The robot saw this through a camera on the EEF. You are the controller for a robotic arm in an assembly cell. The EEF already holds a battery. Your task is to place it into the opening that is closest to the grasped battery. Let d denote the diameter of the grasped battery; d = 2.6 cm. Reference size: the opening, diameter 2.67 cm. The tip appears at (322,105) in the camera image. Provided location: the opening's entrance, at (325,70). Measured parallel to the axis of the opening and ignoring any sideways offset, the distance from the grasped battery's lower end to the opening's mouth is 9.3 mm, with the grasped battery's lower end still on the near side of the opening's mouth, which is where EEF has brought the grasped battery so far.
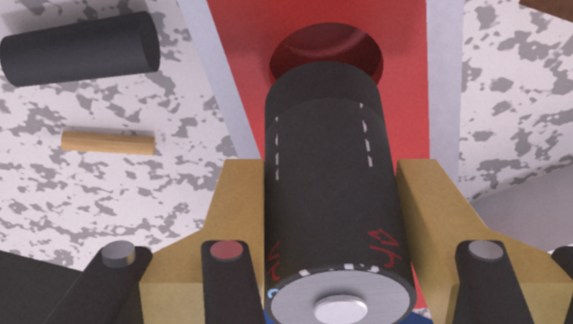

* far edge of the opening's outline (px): (329,112)

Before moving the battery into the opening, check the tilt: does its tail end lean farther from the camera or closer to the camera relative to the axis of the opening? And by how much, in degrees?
0.0°

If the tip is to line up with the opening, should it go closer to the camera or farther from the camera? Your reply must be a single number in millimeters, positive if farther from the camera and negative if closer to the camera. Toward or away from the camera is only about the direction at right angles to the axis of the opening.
-2

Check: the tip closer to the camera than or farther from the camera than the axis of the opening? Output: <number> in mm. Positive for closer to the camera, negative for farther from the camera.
-2
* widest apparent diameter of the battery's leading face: 116 px
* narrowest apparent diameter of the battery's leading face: 85 px
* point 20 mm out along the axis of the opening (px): (331,132)
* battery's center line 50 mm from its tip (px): (339,306)
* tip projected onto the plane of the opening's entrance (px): (319,78)
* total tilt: 0.0°
